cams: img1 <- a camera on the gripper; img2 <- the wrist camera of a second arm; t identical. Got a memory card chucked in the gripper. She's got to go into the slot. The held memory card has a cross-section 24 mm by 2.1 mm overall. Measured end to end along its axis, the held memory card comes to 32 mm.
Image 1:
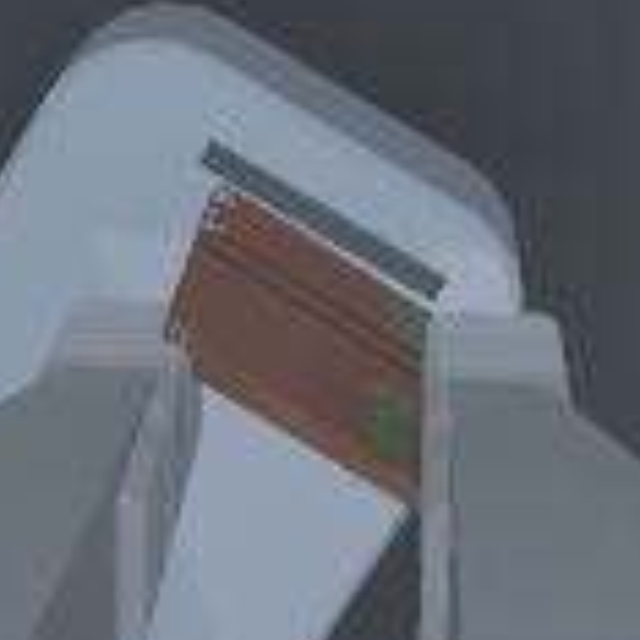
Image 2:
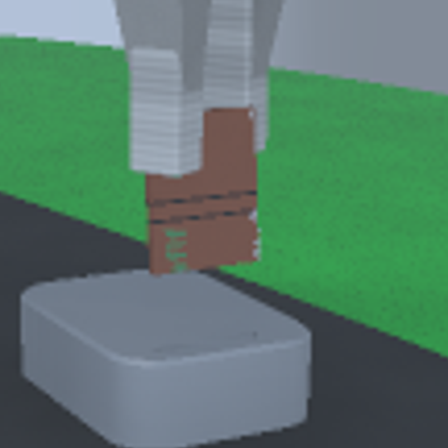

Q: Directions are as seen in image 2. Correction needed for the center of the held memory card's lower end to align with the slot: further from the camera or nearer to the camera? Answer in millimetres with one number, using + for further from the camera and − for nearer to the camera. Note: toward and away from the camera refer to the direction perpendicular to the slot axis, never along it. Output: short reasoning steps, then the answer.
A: Image 2: leading end at (205, 267), slot at (205, 342)
Image 1: leading end at (338, 267), slot at (323, 221)
Let g be the gap along the axis, d the offset away from image 2's camera, and s the offset to the right in image 2
s ≈ -0.4 mm
In image 2 it looks 15.1 mm out along the axis: 0.95 g + 0.32 d = 15.1
In image 1 it looks 1.8 mm across the axis (right is positive): -0.79 d - 0.61 s = 1.8
Solving: g = 16.6 mm, d = -2.0 mm
Final answer: 2.0

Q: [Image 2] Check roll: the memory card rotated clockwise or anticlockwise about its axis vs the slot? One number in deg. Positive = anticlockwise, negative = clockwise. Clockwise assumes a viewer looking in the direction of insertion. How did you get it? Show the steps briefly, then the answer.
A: Across its leading end, its midline runs from (151, 275) to (256, 260)
Matched to the slot, that would run from (152, 275) to (255, 260)
So it's rolled about 2° clockwise
Final answer: -2

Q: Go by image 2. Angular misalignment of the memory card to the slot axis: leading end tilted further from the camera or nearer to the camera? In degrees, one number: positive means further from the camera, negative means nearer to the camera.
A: -4

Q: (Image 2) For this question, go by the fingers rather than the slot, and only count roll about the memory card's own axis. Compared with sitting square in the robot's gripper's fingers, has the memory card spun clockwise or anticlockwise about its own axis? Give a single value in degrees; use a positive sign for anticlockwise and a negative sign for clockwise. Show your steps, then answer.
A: Across its leading end, its midline runs from (151, 275) to (256, 260)
Square in the fingers, that would run from (173, 279) to (234, 257)
So it's rolled about 31° clockwise
Final answer: -31

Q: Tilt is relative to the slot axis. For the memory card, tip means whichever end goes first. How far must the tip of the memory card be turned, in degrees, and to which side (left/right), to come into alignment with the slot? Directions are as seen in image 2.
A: 3 degrees, left

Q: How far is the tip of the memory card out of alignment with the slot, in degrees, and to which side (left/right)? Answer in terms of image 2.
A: 3 degrees, right
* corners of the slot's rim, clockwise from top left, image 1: (211, 138), (448, 278), (433, 302), (196, 163)
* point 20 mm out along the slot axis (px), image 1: (313, 285)
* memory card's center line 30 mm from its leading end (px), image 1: (309, 419)
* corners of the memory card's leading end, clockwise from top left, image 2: (149, 274), (253, 260), (259, 261), (154, 276)
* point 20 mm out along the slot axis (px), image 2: (207, 249)
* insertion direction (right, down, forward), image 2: [0.00, 0.90, 0.44]
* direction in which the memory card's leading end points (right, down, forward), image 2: [0.05, 0.93, 0.37]
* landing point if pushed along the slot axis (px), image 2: (203, 345)
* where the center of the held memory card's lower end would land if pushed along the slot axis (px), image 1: (345, 215)
